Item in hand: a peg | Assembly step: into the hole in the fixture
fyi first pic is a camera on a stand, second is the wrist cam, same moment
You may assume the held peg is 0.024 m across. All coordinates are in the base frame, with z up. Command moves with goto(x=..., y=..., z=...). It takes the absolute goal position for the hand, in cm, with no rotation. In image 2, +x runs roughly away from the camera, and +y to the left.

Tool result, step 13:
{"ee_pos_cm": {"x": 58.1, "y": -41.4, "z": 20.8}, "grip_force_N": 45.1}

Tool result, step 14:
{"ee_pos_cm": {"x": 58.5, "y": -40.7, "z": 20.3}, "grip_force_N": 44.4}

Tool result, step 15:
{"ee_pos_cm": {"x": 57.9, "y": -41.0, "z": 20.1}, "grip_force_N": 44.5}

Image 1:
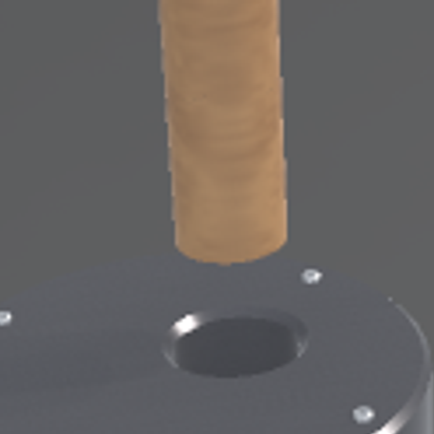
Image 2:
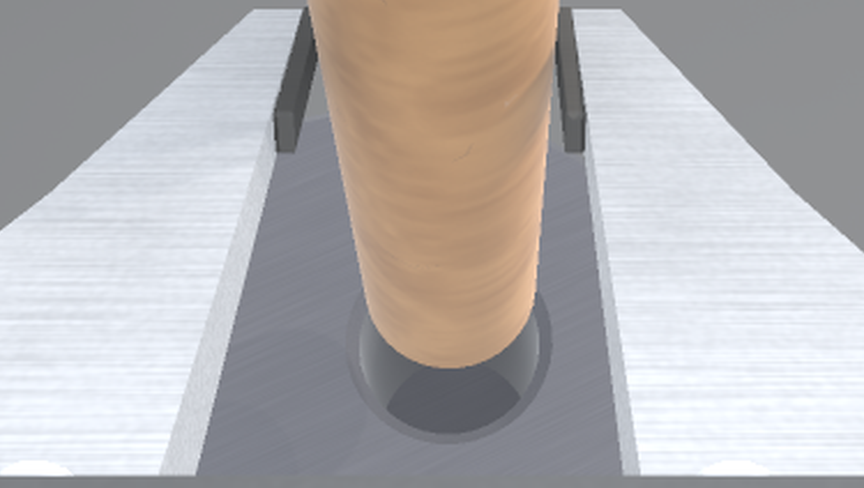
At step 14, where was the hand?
{"x": 58.5, "y": -40.7, "z": 20.3}
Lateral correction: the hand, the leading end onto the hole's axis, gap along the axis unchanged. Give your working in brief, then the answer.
Now at {"x": 57.9, "y": -41.0, "z": 20.1}
Move by {"x": 0.1, "y": 0.1, "z": 0.0}
x: 57.9 + 0.1 = 58.0
y: -41.0 + 0.1 = -40.9
z: 20.1 + 0.0 = 20.1
=> goto(x=58.0, y=-40.9, z=20.1)
